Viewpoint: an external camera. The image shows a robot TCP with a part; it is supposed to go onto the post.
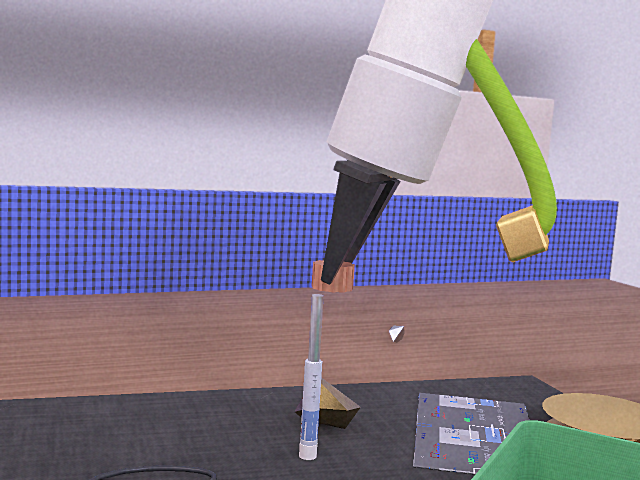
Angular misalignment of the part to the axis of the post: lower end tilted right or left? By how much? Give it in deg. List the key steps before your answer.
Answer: Lower end at x=332, y=288
10 mm back along its center line: x=333, y=273
If it were straight, that would be at x=333, y=273
The difference has a component of 0.1 px right
At about 1.54 px/mm, that's 0.1 / 1.54 = 0.1 mm
Its top leans asin(0.1 / 10) = 1° that way, so its lower end points left
Answer: left, 1°
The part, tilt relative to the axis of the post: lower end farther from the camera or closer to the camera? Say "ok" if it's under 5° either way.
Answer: ok
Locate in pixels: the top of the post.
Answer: x=317, y=295
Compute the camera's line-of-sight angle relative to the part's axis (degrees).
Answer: 79°
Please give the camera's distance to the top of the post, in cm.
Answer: 50.9 cm
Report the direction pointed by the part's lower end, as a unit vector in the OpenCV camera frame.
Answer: [-0.07, 0.99, 0.13]
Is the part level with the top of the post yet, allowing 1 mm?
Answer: no
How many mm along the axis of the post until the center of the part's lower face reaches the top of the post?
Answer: 4.9 mm
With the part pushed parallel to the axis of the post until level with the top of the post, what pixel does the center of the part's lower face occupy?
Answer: x=331, y=295
